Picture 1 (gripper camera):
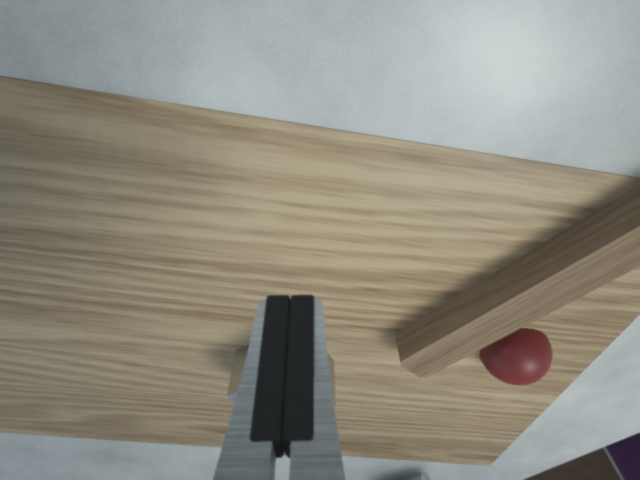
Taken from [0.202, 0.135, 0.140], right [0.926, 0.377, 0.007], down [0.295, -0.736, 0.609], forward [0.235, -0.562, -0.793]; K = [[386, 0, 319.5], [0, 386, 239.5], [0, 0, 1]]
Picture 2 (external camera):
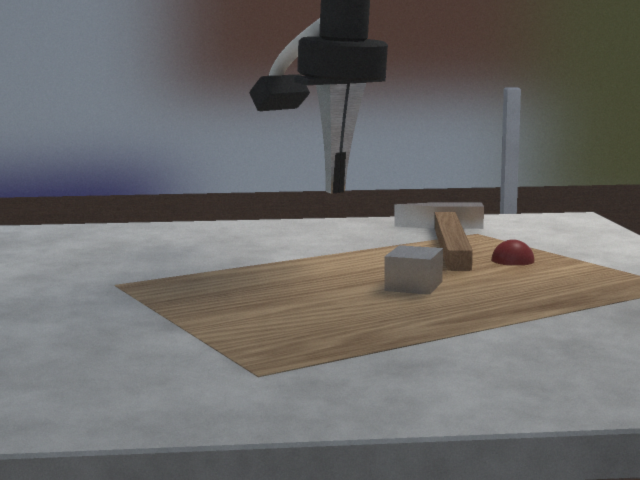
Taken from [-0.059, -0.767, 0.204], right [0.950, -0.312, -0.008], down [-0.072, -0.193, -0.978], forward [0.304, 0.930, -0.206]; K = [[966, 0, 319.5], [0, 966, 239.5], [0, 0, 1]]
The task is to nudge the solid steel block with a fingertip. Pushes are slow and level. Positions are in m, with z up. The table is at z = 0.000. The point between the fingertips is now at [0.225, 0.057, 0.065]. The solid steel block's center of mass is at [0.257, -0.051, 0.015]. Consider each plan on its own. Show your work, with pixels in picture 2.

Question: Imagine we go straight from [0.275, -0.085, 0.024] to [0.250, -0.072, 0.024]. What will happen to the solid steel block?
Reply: Center of mass: [414, 269]
Path: [452, 265] to [417, 264]
Looking along the push, its line passes 0.021 m left of the center of mass.
Pushing on the left turns it clockwise.
Answer: It slides, and turns clockwise by about 25° (seen from above).

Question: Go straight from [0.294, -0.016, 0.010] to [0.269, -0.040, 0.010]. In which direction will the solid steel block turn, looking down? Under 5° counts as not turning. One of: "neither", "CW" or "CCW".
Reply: Center of mass: [414, 269]
Path: [437, 262] to [422, 270]
The line of the push goes through the center of mass.
That leaves almost no lever to turn it.
Answer: neither
